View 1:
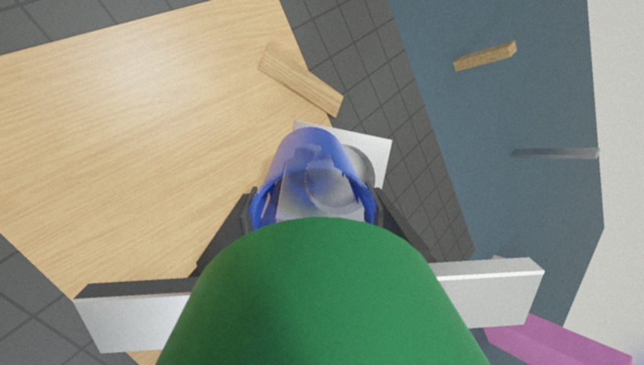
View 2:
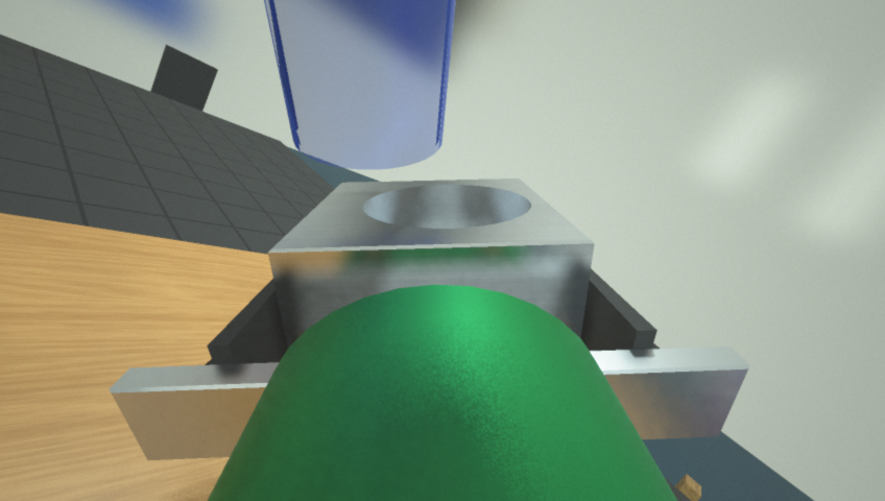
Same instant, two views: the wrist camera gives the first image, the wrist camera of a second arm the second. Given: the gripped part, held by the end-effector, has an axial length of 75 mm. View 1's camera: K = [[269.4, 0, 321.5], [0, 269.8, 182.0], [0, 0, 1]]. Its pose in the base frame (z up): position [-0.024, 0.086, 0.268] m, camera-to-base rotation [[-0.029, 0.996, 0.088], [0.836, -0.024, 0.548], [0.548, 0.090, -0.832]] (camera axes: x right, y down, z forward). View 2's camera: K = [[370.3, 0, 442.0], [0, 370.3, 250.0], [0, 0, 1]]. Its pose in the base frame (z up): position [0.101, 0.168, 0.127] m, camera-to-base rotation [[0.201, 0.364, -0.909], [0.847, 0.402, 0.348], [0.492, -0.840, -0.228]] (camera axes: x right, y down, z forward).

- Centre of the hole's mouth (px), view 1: (340, 179)
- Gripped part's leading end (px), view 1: (310, 162)
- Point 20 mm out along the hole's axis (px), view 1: (343, 182)
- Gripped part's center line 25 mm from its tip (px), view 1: (311, 176)
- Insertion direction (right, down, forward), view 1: [-0.04, -0.09, 1.00]
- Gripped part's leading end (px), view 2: (370, 135)
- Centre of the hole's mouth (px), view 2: (446, 202)
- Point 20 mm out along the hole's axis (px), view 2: (445, 134)
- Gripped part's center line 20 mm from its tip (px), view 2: (366, 65)
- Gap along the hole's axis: 20 mm
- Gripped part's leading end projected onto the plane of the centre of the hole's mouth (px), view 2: (375, 197)
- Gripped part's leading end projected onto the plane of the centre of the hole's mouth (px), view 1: (310, 161)
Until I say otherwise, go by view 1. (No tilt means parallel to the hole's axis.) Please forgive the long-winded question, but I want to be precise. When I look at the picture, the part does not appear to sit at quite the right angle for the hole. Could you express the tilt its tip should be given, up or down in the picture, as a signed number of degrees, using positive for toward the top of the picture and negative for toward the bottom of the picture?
-18°
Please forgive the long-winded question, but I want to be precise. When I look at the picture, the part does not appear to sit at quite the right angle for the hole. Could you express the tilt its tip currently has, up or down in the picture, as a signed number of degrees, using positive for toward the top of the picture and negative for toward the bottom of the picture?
+18°
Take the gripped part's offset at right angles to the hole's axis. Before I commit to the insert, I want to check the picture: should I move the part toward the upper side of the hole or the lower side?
Move it toward the lower side in the picture.
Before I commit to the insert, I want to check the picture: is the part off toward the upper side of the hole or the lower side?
It's off toward the upper side in the picture.
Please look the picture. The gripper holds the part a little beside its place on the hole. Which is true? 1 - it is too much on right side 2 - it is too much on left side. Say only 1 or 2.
2
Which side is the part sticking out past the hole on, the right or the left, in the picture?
left
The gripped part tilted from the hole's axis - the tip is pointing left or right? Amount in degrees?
1° left
